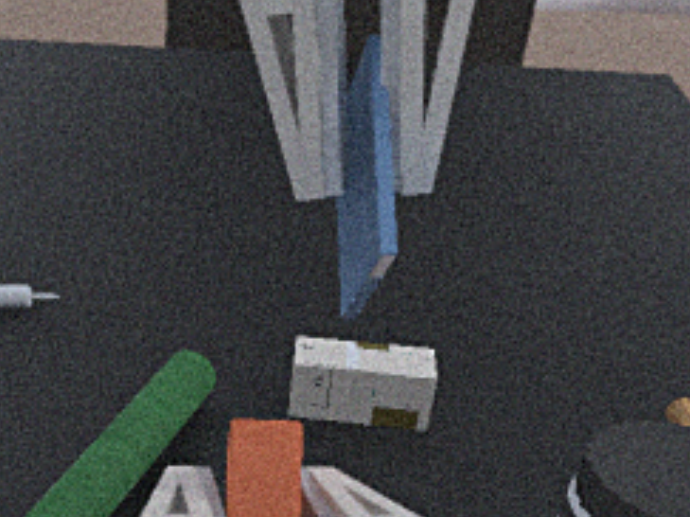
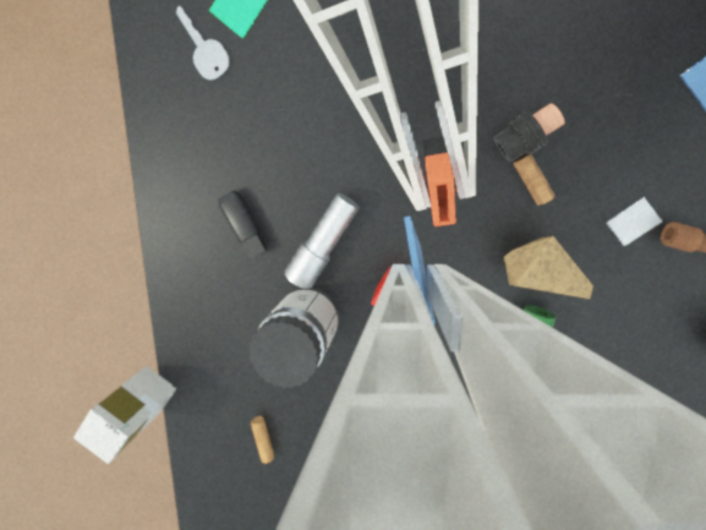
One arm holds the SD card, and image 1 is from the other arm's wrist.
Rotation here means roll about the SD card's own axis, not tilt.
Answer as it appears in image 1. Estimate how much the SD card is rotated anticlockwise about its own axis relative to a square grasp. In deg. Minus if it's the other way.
-16.9
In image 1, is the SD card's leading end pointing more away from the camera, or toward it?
toward
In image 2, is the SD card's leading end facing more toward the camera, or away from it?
away
